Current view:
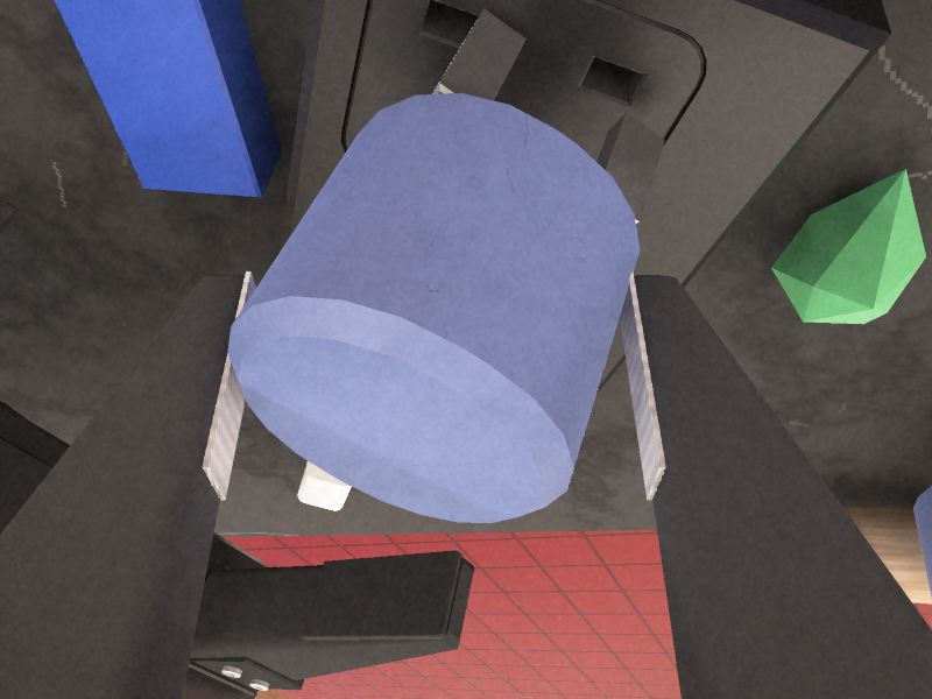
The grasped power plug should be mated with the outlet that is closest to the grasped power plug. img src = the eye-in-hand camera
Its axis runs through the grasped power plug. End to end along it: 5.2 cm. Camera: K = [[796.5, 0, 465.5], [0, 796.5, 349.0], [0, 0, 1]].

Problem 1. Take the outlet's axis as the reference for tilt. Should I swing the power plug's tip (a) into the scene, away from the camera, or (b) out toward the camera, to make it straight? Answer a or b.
a
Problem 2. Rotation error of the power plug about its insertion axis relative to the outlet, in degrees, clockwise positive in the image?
+12
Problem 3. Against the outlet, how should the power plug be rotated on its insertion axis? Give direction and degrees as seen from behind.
Anticlockwise 12°
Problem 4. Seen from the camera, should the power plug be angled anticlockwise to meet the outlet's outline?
Yes
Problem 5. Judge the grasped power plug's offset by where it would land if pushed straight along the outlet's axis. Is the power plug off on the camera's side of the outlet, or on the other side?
the other side
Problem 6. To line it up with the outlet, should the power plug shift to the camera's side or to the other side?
the camera's side
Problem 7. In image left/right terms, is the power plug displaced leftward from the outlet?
No
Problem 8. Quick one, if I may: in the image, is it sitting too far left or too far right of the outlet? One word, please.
right
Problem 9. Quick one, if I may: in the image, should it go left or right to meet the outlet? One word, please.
left
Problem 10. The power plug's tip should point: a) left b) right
a
